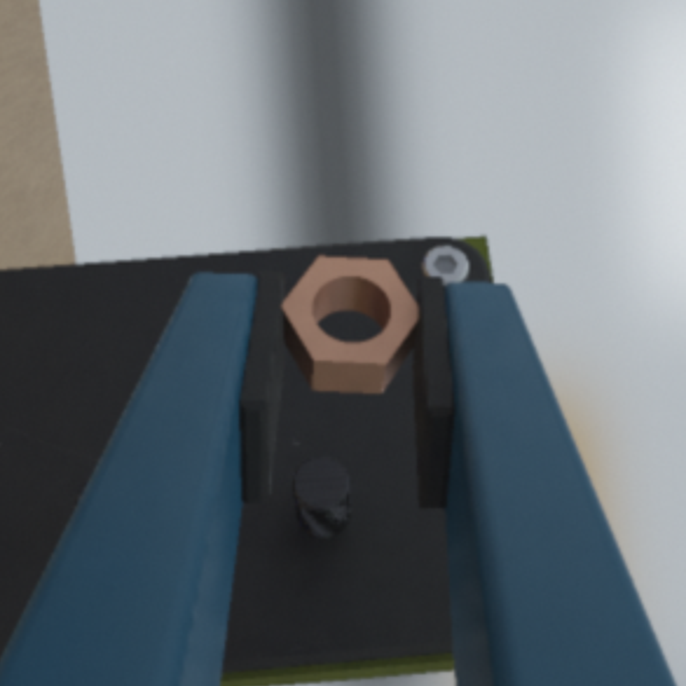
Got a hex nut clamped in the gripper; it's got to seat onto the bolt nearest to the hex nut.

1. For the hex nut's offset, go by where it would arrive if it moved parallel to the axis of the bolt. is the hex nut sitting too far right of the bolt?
yes
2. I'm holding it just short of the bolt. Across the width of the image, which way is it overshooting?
To the right.
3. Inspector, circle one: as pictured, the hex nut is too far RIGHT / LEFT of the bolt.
Right
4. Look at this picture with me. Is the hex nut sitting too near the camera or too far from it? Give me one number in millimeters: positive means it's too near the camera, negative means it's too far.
-1.4 mm
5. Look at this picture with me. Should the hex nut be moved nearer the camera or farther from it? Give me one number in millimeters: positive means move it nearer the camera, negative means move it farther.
+1.4 mm
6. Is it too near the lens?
No
